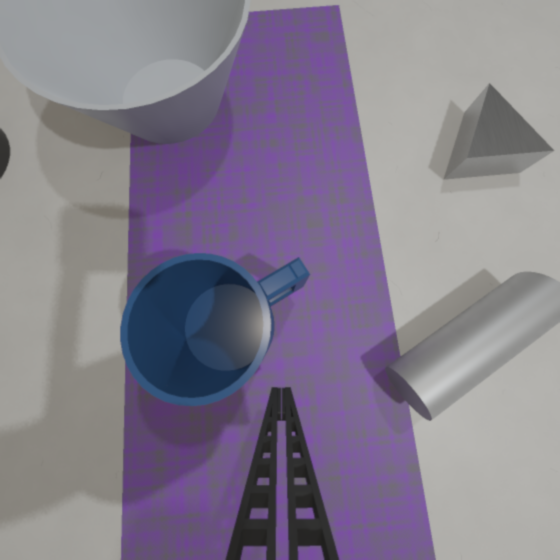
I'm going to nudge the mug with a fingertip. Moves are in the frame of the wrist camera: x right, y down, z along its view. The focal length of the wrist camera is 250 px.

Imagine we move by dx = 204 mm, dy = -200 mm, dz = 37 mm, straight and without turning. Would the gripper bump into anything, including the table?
No.

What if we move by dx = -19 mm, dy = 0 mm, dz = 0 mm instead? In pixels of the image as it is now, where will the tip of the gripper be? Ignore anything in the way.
(250, 390)

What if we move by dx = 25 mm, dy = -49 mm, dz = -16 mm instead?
(327, 314)

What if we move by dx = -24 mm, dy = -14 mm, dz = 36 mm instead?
(249, 351)
